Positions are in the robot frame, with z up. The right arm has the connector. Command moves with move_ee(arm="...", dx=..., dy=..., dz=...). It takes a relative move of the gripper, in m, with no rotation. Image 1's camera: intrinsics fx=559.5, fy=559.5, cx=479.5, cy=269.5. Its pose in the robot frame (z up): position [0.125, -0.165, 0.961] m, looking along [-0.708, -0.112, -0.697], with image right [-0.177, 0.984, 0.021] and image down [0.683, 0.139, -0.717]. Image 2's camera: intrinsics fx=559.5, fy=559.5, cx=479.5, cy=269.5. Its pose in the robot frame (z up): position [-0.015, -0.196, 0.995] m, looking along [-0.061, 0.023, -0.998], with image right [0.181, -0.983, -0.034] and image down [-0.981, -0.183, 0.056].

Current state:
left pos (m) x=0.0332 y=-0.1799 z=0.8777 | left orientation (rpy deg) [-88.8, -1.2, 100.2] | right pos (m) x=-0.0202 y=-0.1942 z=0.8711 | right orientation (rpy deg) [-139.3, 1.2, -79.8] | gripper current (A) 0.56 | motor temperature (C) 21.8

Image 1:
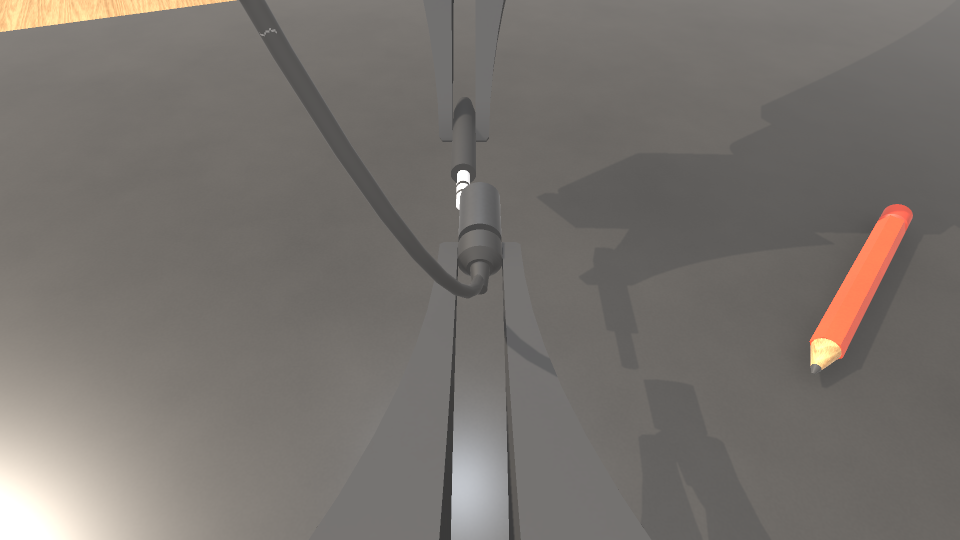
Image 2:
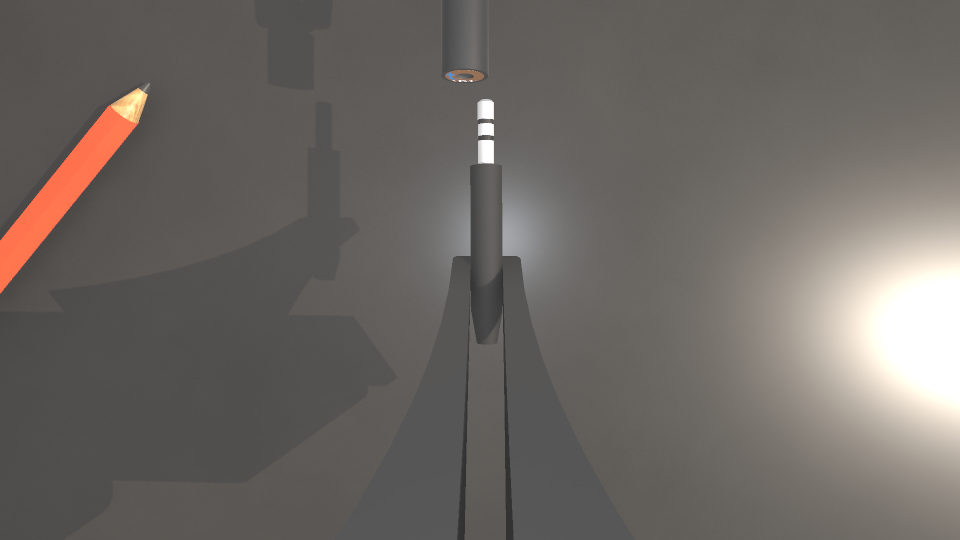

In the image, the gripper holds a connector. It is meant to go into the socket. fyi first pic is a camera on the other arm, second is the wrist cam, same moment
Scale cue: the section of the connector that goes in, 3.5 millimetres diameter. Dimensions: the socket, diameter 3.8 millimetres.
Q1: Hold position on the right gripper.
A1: move_ee(arm="right", dx=0.0000, dy=0.0000, dz=0.0000)
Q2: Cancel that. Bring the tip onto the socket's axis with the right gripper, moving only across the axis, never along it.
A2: move_ee(arm="right", dx=-0.0006, dy=0.0042, dz=0.0056)
